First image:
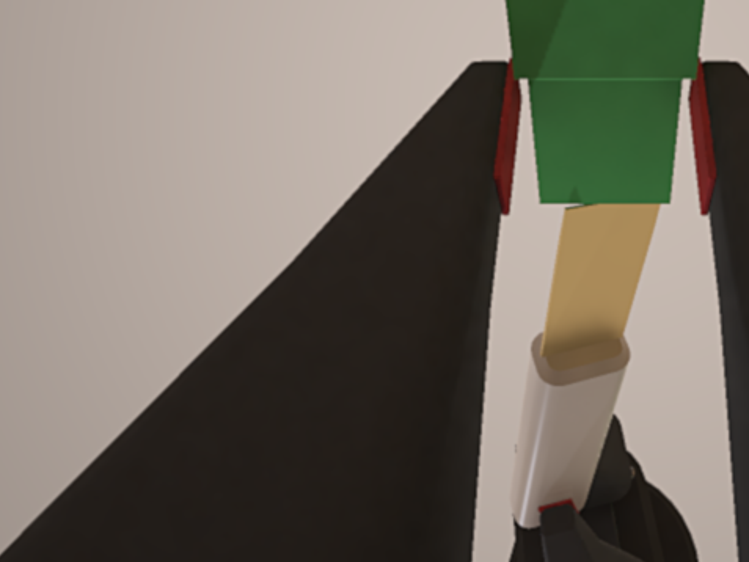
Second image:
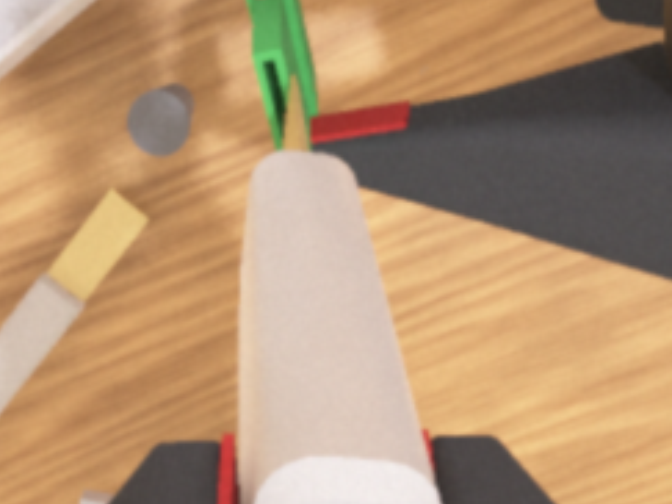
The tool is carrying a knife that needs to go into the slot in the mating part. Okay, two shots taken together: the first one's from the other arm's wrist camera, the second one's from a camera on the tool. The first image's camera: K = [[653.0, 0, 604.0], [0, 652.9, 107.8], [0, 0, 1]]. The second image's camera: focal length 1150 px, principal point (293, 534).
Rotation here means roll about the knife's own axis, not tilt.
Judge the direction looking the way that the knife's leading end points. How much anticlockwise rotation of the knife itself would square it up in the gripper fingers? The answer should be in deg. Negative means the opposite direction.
9
